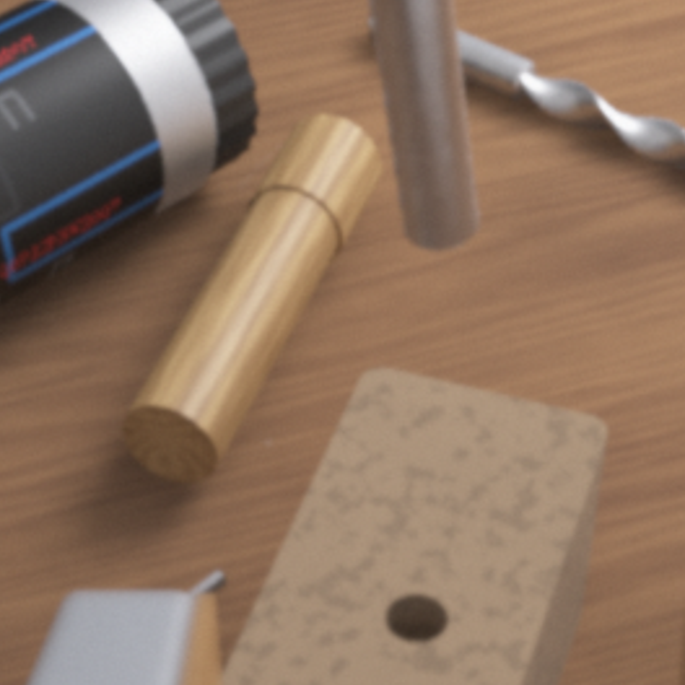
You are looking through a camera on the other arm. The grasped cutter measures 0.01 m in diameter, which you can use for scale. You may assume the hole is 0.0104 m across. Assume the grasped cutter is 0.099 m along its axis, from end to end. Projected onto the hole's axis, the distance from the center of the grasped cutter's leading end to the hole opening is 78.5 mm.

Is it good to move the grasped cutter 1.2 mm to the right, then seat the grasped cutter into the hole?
No. That move goes the wrong way. Tilt the grasped cutter's top 9 degrees to the right and 3 degrees nearer to the camera, pivoting on its bottom. Move the grasped cutter 1.2 mm to the left. Then slide it straight in.

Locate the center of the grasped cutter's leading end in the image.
(442, 232)

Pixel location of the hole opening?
(416, 618)

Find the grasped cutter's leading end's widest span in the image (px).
61

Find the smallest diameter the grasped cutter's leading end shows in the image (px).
37

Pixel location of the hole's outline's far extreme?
(417, 594)

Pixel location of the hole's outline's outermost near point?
(415, 642)

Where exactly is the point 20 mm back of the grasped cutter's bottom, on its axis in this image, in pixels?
(424, 98)

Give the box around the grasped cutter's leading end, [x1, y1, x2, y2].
[412, 214, 472, 251]

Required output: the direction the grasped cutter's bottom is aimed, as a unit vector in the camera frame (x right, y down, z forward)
[0.11, 0.64, 0.77]

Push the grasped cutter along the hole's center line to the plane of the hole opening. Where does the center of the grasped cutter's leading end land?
(423, 620)

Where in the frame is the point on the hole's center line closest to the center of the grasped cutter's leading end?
(433, 229)
